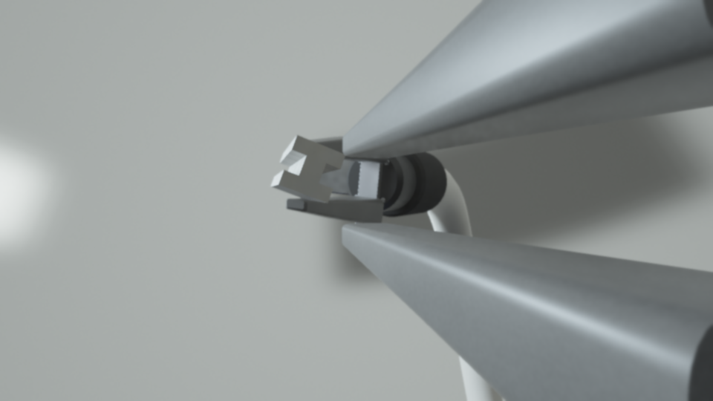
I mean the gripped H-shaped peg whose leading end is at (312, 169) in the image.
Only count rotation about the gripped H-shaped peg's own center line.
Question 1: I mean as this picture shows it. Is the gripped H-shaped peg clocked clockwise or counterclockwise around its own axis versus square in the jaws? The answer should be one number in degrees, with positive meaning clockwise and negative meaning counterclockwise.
16
